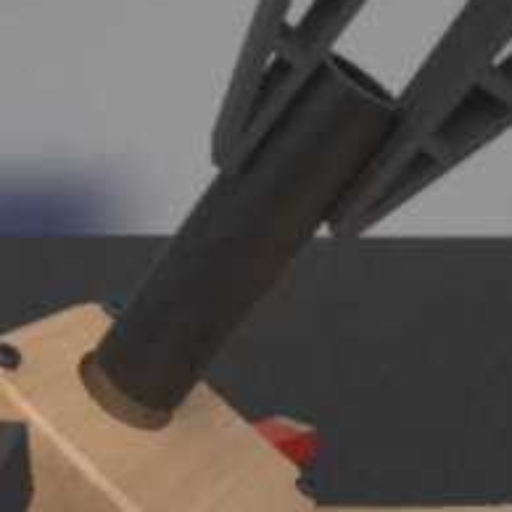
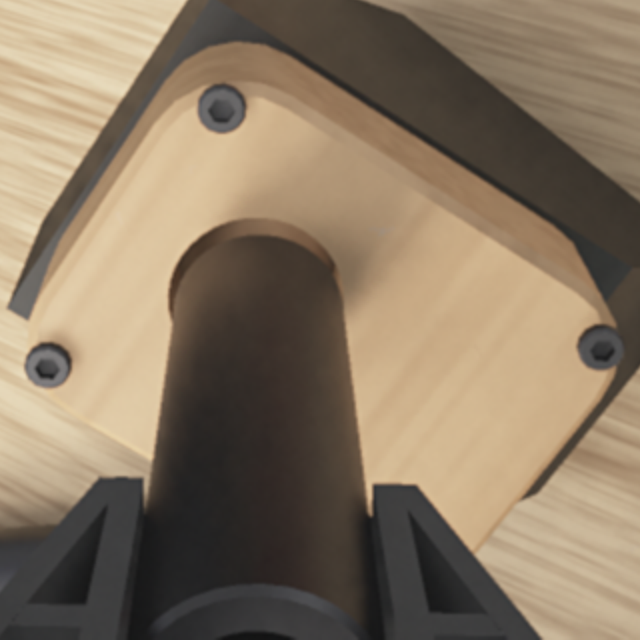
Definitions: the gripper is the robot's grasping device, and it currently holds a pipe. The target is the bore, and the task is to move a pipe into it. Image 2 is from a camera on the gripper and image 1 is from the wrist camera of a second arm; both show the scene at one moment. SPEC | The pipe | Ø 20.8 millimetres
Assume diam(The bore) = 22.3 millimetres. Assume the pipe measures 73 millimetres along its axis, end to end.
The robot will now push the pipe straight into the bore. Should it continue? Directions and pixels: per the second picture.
Yes. It's lined up and straight, so push it straight in.

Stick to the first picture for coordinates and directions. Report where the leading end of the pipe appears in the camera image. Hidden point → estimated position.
x=141, y=371

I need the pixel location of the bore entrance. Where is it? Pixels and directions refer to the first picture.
x=126, y=389

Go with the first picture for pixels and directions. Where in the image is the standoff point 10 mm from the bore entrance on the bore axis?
x=152, y=354

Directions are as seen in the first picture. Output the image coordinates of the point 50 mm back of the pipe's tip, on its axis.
x=284, y=179

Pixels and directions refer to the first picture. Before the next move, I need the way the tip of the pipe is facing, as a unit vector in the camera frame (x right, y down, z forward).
[-0.58, 0.75, 0.32]

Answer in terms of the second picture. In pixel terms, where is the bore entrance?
x=255, y=300

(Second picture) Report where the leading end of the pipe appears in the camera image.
x=258, y=313

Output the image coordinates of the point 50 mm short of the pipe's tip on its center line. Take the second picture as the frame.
x=256, y=540

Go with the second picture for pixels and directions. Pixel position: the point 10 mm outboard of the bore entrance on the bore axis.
x=255, y=333

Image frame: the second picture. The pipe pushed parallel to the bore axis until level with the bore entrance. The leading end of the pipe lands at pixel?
x=259, y=297

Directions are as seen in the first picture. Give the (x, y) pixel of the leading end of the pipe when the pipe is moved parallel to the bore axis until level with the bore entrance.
x=128, y=388
